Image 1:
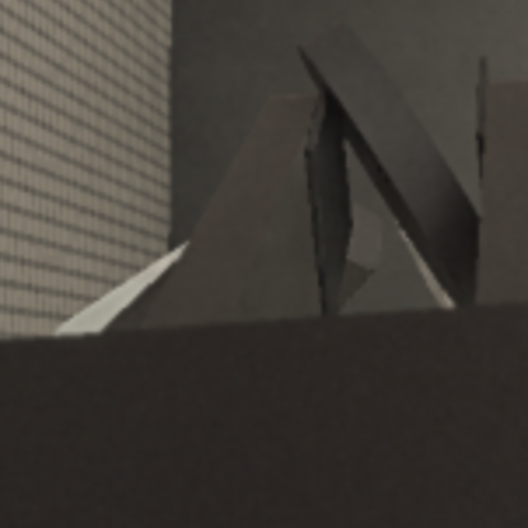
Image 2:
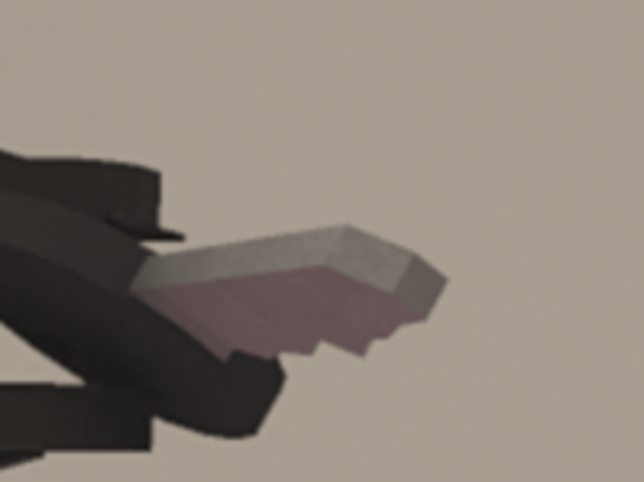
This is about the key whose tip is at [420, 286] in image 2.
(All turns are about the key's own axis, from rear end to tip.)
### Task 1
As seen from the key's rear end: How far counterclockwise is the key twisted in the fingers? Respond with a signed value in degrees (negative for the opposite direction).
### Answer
31
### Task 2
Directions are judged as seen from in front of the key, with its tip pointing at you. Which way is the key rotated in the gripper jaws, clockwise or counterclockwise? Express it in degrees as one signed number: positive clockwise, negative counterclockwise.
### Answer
31
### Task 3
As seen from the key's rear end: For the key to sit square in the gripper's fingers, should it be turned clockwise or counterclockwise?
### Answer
clockwise
